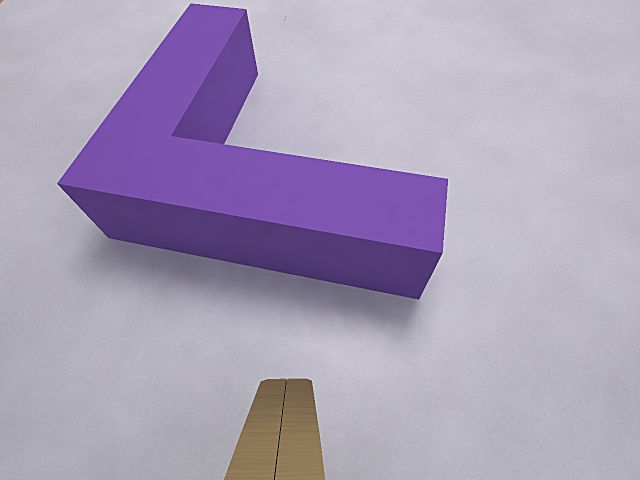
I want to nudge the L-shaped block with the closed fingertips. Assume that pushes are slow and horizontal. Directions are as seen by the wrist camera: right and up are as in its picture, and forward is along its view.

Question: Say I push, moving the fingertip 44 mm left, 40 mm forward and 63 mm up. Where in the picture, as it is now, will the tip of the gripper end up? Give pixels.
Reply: [170, 162]

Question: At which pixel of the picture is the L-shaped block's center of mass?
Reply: [229, 158]

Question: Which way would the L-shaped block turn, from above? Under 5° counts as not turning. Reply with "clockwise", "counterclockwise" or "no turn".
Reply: clockwise

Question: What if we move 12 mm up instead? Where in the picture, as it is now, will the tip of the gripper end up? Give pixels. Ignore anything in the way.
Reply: [287, 340]

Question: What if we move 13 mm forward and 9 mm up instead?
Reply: [291, 337]

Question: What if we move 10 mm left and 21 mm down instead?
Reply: [246, 477]
